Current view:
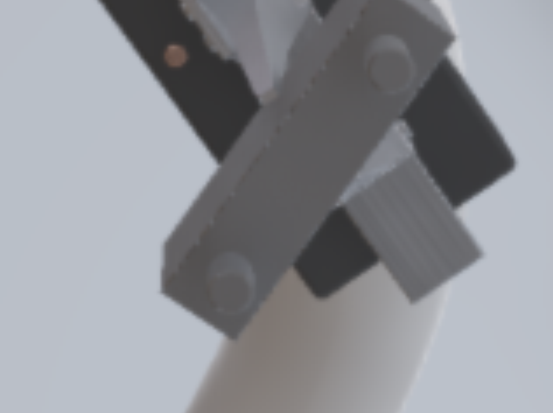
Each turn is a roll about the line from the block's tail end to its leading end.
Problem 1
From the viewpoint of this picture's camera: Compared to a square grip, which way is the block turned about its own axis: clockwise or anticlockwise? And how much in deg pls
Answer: 19° anticlockwise
